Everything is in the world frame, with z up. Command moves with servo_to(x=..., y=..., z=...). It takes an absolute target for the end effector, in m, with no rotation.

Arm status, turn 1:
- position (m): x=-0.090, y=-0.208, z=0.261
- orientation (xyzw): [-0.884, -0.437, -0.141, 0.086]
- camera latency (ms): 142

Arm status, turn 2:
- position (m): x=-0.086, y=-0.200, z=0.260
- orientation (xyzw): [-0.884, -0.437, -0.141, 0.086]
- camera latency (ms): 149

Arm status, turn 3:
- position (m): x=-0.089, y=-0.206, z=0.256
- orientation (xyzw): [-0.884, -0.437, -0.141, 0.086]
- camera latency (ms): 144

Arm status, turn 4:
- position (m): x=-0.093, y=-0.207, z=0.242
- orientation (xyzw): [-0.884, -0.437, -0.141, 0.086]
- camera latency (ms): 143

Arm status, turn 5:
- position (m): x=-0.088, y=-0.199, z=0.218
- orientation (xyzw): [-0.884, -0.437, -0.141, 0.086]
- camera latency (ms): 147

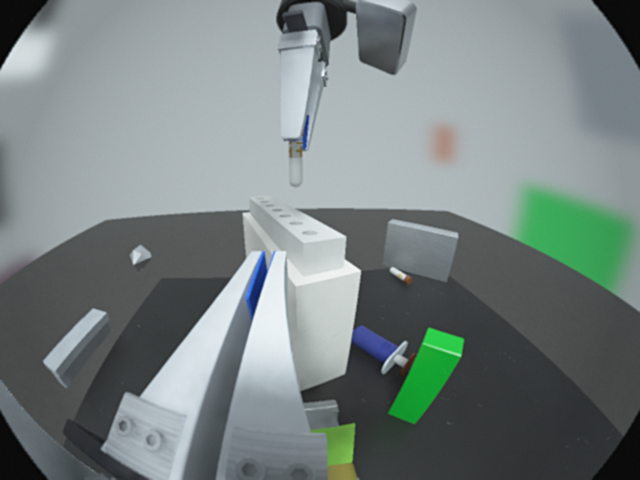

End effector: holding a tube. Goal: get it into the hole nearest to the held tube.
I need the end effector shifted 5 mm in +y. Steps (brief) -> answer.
Now at x=-0.088, y=-0.199, z=0.218
Move by x=0.000, y=0.005, z=0.000
x: -0.088 + 0.000 = -0.088
y: -0.199 + 0.005 = -0.194
z: 0.218 + 0.000 = 0.218
So: servo_to(x=-0.088, y=-0.194, z=0.218)
